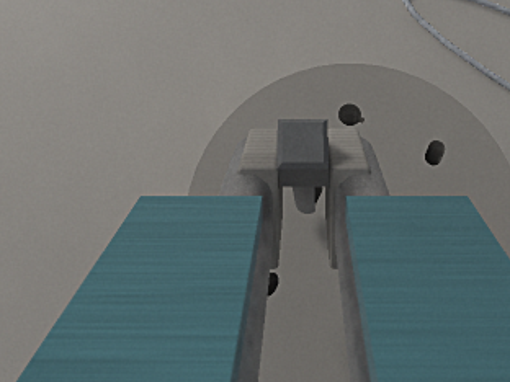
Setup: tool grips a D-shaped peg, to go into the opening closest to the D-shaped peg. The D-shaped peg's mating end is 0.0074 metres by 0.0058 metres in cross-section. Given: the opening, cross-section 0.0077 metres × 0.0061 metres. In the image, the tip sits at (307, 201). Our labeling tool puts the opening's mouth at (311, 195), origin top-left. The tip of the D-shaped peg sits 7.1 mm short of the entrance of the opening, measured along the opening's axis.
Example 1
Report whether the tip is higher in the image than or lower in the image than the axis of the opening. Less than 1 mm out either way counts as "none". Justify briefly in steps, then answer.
Tip at (307, 201), opening at (311, 195)
Gap along the axis ≈ 7.1 mm
Pushed straight in, it lands at (307, 205)
Its miss has a component of 10.7 px down in the image
Scale that way ≈ 3.38 px/mm
Offset = 10.7 / 3.38 = 3.2 mm
So: lower

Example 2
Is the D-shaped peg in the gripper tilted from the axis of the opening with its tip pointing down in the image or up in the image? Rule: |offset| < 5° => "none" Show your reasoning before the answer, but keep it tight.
Tip at (307, 201)
50 mm back along its center line: (303, 156)
If it were straight, that would be at (308, 154)
The difference has a component of 2.1 px down in the image
At about 4.5 px/mm, that's 2.1 / 4.5 = 0.5 mm
Its upper end leans asin(0.5 / 50) = 1° that way, so its tip points up in the image
So: none

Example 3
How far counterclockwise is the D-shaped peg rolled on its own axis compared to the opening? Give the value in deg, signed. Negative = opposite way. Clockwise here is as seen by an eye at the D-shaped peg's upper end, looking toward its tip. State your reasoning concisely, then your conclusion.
Across its tip, its midline runs from (297, 201) to (317, 201)
Matched to the opening, that would run from (298, 196) to (316, 205)
So it's rolled about 25° counterclockwise
So: 25

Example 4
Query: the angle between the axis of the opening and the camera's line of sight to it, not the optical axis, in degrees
12°

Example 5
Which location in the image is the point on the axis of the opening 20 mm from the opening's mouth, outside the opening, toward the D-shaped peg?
(312, 179)

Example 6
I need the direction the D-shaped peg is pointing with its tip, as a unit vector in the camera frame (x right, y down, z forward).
[0.02, 0.40, 0.92]
